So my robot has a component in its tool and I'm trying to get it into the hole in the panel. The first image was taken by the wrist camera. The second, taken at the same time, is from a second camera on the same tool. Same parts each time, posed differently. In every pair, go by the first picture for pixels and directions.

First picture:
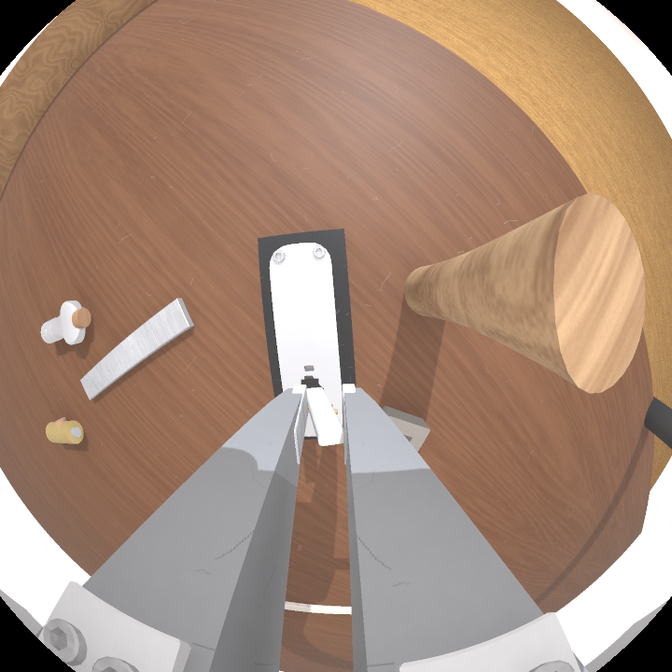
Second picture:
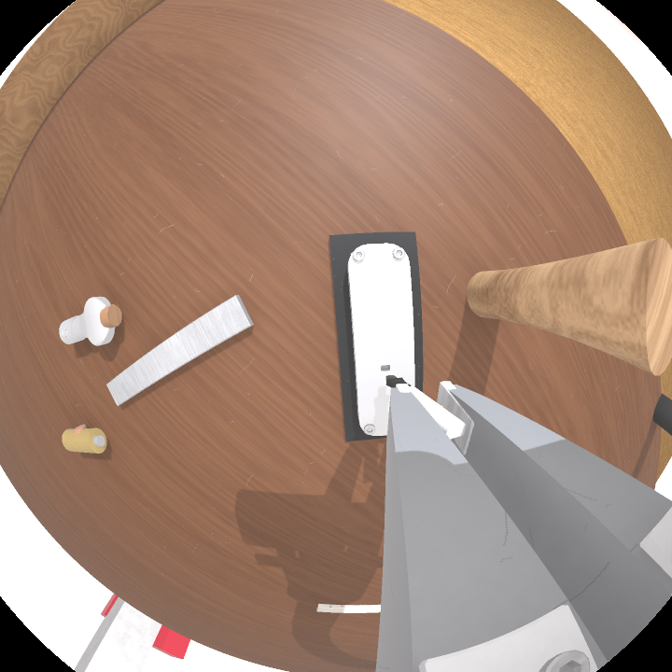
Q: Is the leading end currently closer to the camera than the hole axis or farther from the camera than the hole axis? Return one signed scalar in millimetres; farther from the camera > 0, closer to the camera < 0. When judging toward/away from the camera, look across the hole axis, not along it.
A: 2.0
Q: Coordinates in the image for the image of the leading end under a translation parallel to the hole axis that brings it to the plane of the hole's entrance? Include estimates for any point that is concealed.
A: (310, 372)

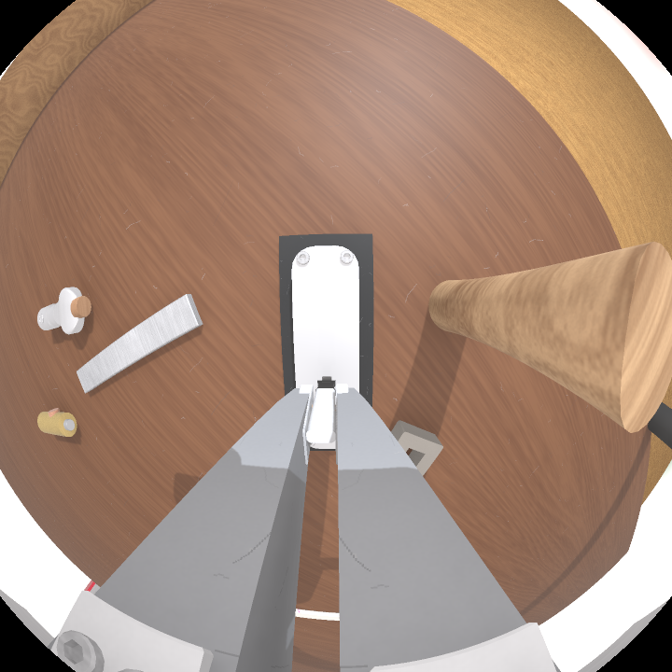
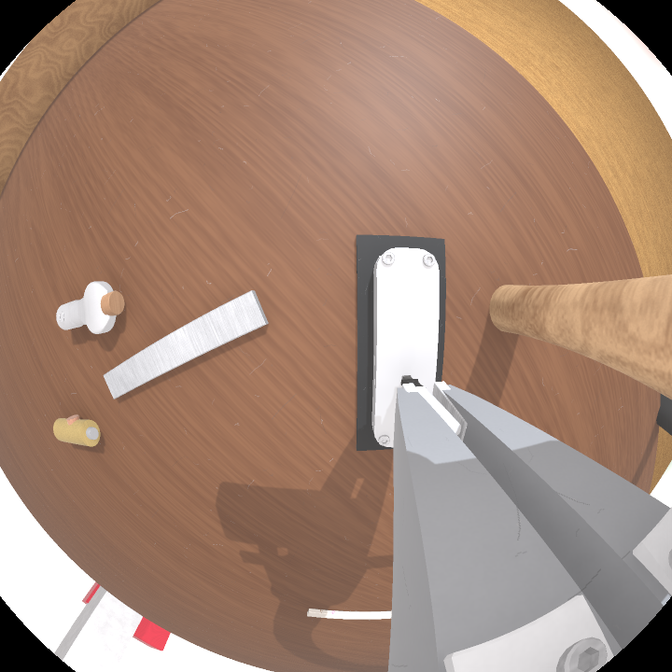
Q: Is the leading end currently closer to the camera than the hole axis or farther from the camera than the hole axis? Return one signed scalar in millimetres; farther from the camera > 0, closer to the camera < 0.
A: 0.0
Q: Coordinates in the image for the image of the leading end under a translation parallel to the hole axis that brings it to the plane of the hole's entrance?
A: (326, 379)
